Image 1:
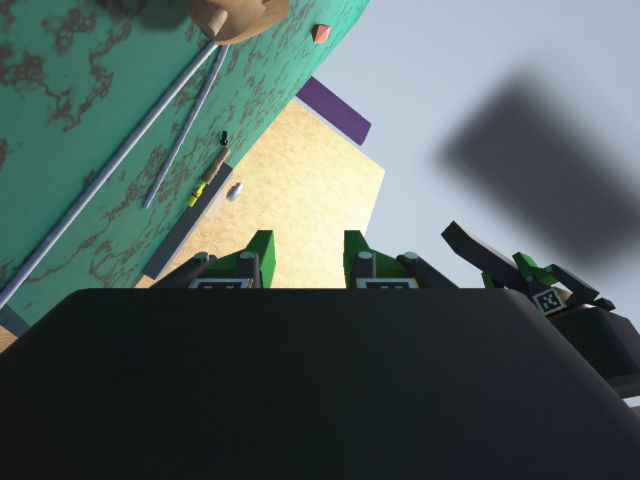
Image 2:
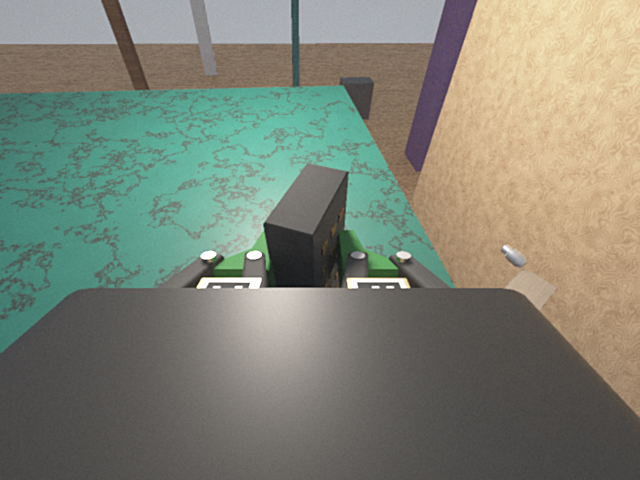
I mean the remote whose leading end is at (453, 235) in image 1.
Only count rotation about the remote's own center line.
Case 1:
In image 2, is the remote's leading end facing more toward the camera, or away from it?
Away
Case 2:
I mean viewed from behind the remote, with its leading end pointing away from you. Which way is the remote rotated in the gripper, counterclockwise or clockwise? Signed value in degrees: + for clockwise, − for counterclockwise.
20.3
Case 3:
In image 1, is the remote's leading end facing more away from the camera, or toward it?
Toward
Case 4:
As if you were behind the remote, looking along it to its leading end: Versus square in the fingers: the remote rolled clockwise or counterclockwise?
Clockwise
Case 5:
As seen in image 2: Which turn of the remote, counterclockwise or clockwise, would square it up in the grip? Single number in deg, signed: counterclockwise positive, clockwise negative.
20.3
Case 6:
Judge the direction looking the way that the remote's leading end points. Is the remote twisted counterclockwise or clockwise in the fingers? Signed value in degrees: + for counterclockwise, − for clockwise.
-20.3
